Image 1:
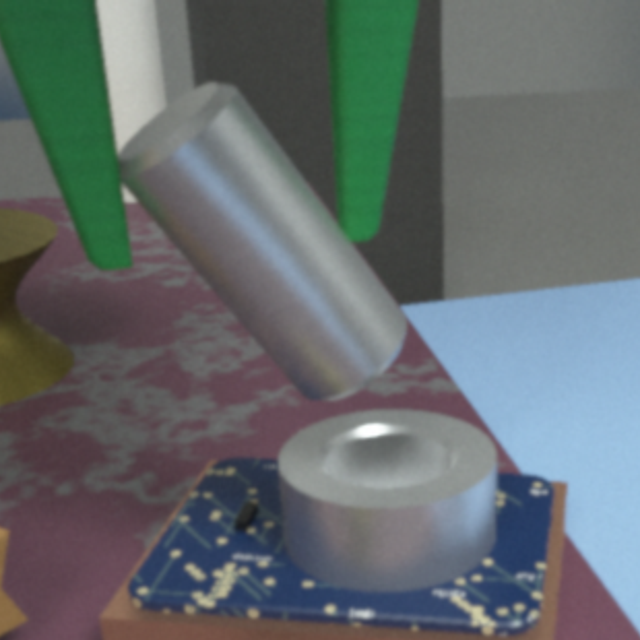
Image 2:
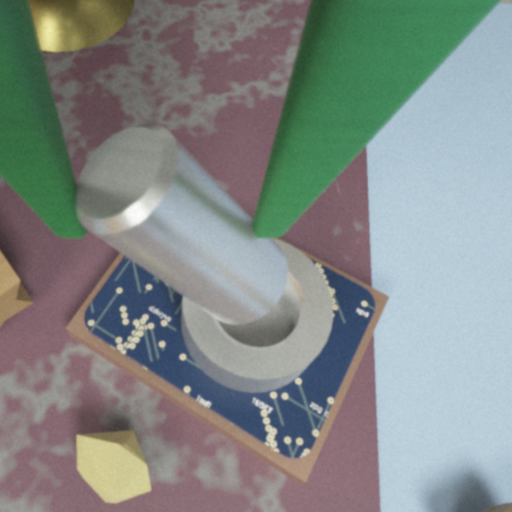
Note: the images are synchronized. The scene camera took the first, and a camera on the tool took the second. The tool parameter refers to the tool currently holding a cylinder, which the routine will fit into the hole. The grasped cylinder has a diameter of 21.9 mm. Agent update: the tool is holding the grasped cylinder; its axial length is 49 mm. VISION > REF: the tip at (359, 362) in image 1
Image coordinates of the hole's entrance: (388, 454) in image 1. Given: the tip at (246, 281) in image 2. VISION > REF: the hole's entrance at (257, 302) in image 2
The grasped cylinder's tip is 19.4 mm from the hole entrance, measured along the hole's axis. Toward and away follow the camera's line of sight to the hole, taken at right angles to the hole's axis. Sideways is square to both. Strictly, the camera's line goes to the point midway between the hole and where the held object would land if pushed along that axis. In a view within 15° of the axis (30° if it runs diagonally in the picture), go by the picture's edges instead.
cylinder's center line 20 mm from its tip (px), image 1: (287, 271)
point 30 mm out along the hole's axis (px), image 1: (382, 295)
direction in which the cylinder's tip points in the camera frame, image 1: [0.50, 0.67, 0.55]
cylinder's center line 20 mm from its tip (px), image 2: (202, 244)
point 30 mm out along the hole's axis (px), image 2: (276, 255)
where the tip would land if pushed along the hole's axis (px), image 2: (237, 308)
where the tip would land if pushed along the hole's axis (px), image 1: (363, 464)
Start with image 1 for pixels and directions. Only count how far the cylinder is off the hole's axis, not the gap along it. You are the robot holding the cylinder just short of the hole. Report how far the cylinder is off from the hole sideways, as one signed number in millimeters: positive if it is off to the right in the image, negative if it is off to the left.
-4 mm
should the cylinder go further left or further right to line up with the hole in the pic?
further right
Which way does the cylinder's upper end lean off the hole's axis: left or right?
left
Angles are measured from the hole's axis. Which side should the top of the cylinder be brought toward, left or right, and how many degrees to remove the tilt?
Right, 32°
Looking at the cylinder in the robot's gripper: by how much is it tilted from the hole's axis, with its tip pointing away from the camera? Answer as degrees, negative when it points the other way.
7
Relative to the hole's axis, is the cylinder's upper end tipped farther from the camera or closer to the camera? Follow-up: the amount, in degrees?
7 degrees closer
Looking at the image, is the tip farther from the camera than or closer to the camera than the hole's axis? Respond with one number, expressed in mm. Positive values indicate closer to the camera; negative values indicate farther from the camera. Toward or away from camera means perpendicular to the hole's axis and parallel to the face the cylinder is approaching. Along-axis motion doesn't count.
3
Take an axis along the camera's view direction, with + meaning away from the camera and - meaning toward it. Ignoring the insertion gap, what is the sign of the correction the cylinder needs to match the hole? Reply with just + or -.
+
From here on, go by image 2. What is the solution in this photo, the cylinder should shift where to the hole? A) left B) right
B
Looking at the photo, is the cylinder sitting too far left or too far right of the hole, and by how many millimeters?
Too far left, 4 mm
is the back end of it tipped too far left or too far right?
left
